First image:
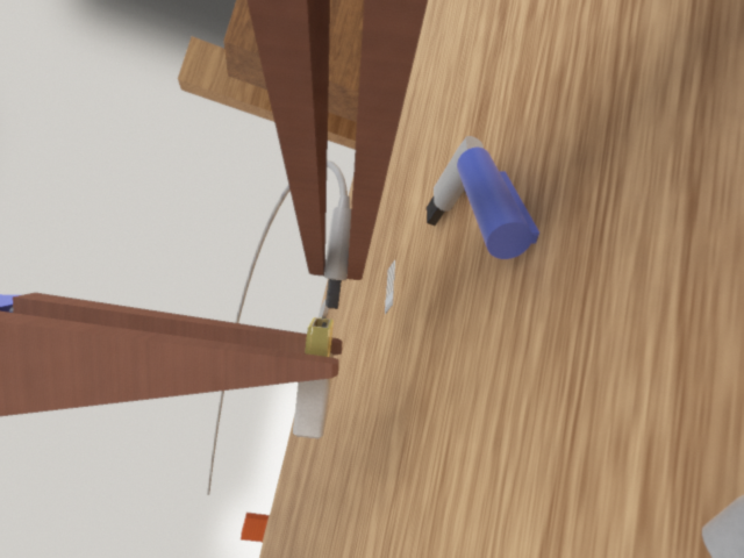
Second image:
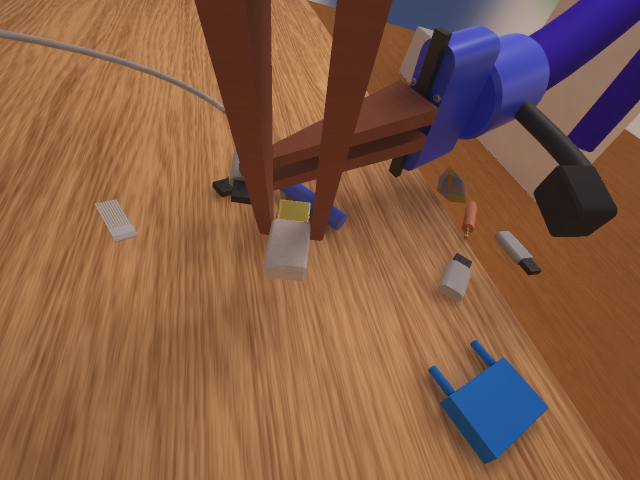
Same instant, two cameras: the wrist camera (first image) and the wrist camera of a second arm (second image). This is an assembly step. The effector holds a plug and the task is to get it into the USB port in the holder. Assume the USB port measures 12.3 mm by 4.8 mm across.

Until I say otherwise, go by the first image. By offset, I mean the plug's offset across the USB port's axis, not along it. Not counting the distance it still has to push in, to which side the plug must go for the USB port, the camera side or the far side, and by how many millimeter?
To the camera side, 26 mm.

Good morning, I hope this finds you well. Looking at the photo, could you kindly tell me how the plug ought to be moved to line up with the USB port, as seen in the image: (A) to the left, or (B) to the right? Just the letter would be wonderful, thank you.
A

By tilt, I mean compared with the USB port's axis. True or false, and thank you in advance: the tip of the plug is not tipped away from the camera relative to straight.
True

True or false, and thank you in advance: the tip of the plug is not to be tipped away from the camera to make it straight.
False

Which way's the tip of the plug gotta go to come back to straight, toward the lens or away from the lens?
Away
